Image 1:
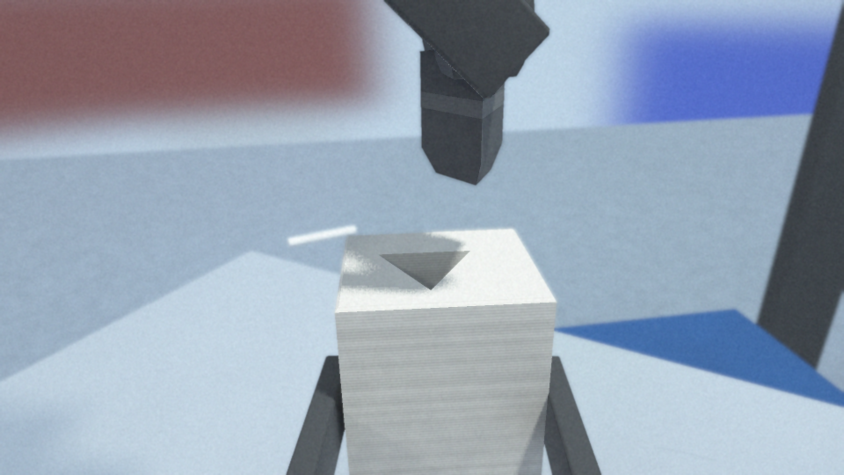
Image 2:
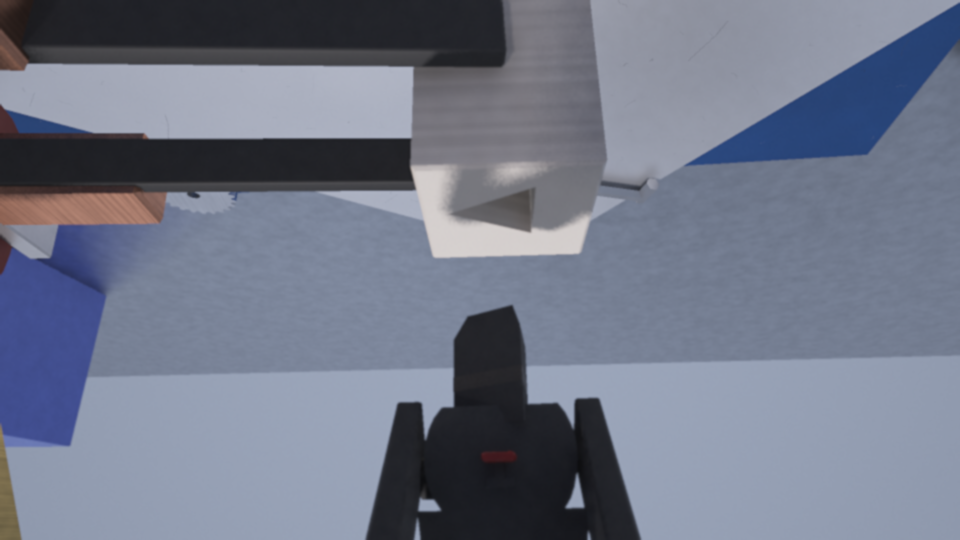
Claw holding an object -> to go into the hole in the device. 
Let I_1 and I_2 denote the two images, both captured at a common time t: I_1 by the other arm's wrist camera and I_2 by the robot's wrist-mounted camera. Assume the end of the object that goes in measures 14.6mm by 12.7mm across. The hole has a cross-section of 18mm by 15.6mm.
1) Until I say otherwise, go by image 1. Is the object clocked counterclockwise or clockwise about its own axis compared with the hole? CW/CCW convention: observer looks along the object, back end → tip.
counterclockwise

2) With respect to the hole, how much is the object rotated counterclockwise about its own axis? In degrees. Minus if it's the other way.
+6
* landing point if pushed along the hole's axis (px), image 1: (466, 266)
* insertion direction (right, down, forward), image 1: [0.02, 0.92, 0.39]
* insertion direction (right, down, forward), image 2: [-0.02, -0.93, 0.38]
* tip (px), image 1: (467, 175)

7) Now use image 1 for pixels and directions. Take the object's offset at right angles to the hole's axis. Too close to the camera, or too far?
Too close.

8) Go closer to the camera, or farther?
Farther.
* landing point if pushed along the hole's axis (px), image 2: (496, 230)
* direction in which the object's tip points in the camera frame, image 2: [-0.02, -0.93, 0.38]
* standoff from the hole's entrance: 1.7 cm
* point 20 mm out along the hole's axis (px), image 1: (424, 158)
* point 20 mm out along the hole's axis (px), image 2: (508, 316)

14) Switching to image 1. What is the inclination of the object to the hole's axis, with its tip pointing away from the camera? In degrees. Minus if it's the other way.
0

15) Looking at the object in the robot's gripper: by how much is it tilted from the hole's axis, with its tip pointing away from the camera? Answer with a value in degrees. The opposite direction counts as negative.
0
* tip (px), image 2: (498, 314)
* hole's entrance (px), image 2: (504, 212)
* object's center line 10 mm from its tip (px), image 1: (468, 117)
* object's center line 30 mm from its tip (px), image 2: (504, 487)
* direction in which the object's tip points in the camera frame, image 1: [0.02, 0.92, 0.39]
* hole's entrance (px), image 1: (426, 264)

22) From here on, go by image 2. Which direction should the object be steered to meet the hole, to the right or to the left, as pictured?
It should be steered to the right.

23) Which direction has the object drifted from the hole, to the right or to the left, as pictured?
It has drifted to the left.
